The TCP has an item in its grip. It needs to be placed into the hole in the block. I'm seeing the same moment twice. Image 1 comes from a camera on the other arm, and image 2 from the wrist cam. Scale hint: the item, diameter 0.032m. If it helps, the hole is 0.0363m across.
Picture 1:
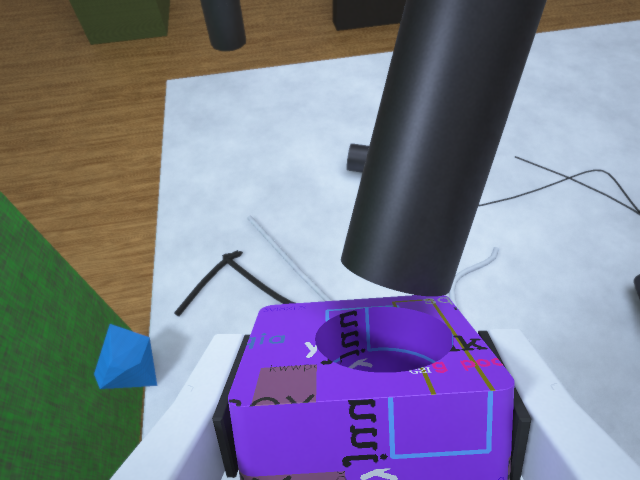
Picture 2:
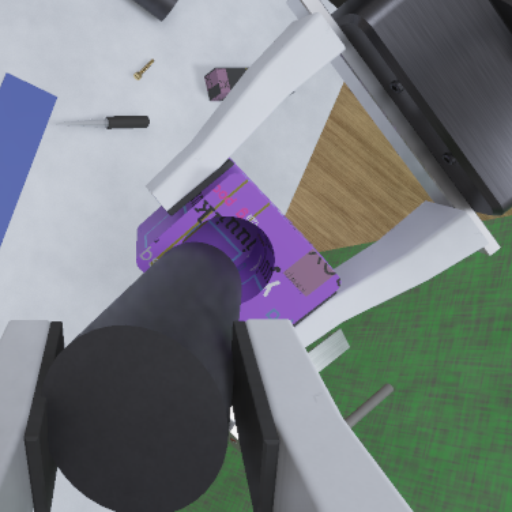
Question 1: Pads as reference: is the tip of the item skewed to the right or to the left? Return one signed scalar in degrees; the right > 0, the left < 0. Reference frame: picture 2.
+11

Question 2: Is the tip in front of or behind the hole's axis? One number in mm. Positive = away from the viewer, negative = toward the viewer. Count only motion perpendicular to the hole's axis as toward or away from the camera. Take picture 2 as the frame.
0

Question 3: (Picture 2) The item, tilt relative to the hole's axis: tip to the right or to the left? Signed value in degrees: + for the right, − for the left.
+7

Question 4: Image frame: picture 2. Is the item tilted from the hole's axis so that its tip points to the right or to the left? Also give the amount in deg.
Right, 7 degrees

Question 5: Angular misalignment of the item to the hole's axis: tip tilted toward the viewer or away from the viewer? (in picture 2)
Away

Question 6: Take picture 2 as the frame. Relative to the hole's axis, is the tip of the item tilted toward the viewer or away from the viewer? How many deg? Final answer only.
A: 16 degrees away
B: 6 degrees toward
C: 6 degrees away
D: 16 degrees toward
A

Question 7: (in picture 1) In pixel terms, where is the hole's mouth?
(382, 334)

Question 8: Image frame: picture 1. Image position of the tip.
(394, 272)

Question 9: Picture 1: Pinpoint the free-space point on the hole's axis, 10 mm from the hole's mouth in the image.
(381, 299)

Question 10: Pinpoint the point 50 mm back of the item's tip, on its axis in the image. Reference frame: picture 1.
(446, 92)

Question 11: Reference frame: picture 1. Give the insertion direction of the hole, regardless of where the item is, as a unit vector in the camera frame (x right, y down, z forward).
[0.08, 0.97, 0.24]

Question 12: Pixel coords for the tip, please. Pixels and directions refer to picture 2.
(195, 286)

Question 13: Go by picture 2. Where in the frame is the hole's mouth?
(225, 262)

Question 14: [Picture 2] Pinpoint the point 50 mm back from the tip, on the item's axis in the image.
(176, 324)

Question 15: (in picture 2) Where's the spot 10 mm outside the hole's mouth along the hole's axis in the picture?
(229, 273)

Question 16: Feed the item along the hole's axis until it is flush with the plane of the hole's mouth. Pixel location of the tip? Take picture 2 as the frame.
(192, 271)

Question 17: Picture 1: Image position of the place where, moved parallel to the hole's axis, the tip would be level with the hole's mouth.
(395, 314)
